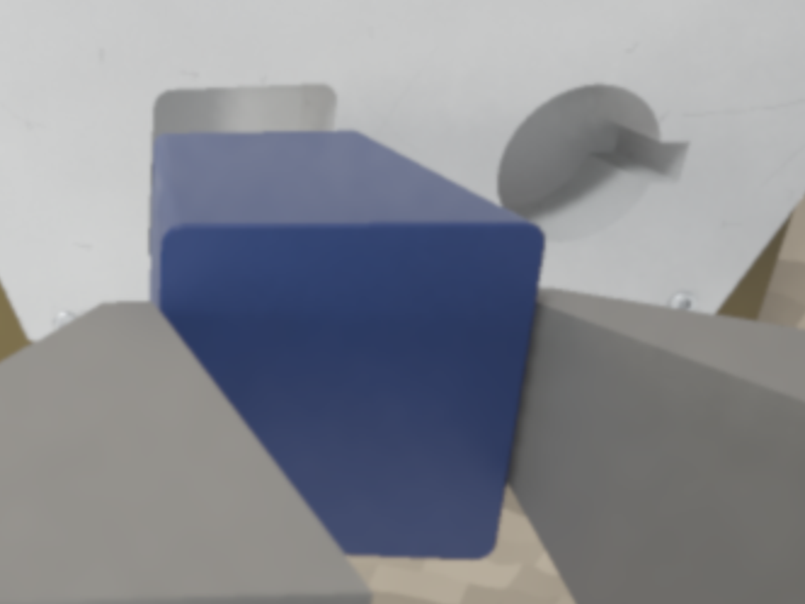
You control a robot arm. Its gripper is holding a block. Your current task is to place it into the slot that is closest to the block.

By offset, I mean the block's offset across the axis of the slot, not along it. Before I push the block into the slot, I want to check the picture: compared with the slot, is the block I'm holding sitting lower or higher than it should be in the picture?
higher
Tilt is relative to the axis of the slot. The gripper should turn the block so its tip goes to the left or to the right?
So the tip goes to the left.
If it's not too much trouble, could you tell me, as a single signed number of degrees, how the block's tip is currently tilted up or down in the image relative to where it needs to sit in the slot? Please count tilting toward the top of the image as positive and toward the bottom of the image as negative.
-7°
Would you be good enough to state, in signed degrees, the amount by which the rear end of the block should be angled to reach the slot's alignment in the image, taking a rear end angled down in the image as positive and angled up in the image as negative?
+7°
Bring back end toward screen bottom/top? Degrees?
Toward screen bottom, 7°
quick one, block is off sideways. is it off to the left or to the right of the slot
to the left
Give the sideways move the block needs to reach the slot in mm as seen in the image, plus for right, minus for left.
+7 mm
